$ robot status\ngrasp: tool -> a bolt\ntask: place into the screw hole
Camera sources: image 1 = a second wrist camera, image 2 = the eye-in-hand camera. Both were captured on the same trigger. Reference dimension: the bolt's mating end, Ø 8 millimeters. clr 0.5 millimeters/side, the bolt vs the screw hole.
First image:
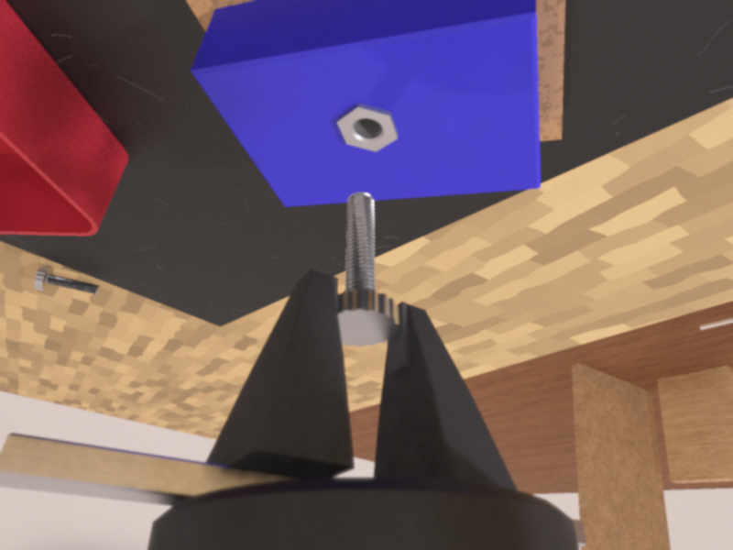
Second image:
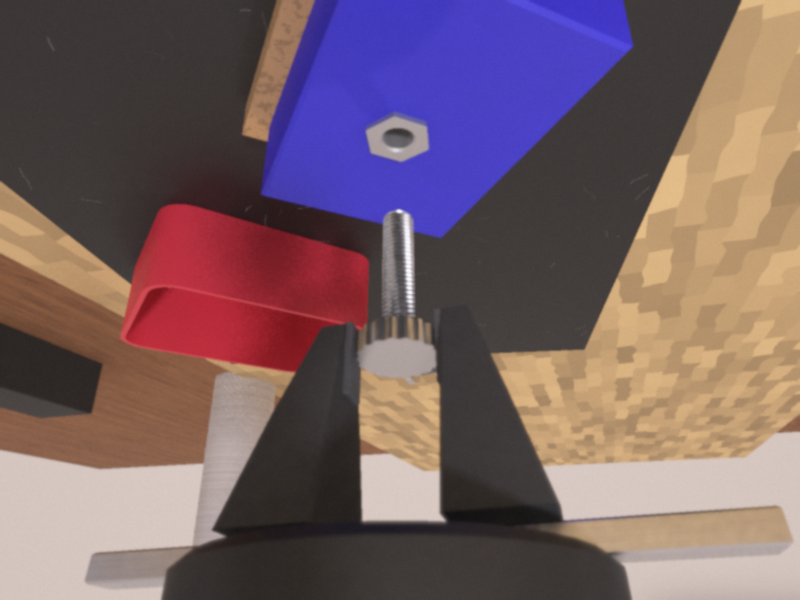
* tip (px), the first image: x=360, y=200
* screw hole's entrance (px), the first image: x=367, y=130
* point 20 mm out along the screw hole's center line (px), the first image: x=358, y=180
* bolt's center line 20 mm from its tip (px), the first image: x=360, y=256
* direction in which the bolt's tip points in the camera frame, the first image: [0.00, -0.83, 0.56]
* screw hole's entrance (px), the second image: x=397, y=140
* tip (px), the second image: x=398, y=219
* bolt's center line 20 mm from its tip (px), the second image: x=398, y=280
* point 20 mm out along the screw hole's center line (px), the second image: x=397, y=198
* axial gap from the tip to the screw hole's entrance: 0.028 m
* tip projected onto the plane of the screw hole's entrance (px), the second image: x=398, y=135
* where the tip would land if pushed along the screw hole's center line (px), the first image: x=372, y=128
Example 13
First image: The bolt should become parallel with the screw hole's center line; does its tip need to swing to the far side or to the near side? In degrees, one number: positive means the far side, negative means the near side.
-6.8
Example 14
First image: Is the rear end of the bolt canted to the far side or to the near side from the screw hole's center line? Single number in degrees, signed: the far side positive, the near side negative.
-6.8
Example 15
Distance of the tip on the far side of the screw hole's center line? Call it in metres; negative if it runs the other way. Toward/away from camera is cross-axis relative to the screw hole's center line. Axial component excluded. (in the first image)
-0.001
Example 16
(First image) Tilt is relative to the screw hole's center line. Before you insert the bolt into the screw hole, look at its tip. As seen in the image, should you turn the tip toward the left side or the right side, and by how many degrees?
The right side, 6.9 degrees
